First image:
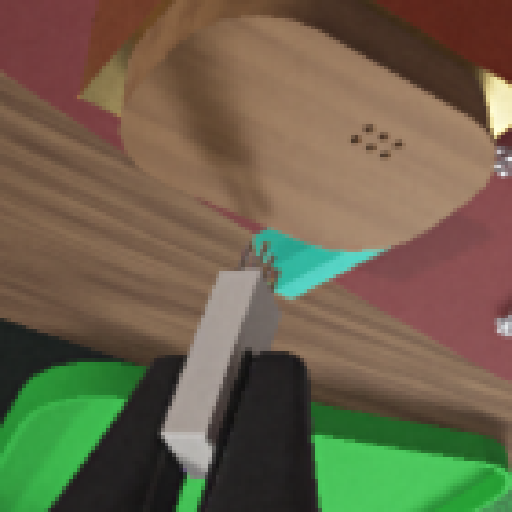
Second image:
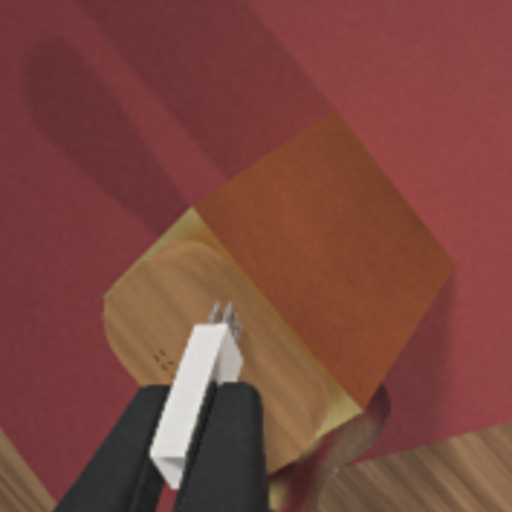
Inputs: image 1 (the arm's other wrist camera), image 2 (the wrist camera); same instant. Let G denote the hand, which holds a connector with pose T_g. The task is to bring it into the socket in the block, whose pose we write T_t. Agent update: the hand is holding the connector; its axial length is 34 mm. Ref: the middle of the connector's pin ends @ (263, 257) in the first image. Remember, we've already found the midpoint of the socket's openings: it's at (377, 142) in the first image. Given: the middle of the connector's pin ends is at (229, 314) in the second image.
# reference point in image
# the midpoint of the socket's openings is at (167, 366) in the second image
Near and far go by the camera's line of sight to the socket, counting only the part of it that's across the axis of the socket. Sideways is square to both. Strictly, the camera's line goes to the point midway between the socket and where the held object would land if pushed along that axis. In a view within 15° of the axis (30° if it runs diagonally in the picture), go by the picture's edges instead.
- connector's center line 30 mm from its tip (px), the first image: (205, 432)
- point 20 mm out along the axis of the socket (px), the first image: (388, 276)
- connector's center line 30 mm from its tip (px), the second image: (183, 453)
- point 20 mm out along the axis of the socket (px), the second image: (111, 424)
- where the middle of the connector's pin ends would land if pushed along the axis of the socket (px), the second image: (237, 306)
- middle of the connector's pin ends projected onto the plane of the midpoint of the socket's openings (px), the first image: (263, 238)
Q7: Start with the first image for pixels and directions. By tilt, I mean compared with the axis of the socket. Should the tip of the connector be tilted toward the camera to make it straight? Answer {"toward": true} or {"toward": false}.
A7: {"toward": true}
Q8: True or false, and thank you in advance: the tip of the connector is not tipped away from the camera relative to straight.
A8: False
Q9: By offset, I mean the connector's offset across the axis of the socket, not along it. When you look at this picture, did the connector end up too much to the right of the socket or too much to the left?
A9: left
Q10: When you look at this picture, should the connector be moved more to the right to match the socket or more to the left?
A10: right
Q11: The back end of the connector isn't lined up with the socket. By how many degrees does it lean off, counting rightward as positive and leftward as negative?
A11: -15°
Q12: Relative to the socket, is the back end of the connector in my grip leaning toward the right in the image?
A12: No
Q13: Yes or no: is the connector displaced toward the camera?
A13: No
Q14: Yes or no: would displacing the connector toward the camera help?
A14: Yes
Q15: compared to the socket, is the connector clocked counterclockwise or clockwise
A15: clockwise
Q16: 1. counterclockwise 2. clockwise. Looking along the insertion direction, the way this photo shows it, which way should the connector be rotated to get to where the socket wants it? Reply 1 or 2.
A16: 1
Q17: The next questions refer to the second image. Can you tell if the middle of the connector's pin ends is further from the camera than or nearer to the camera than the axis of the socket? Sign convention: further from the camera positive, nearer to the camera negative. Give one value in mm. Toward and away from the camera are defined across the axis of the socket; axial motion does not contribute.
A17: -25.3
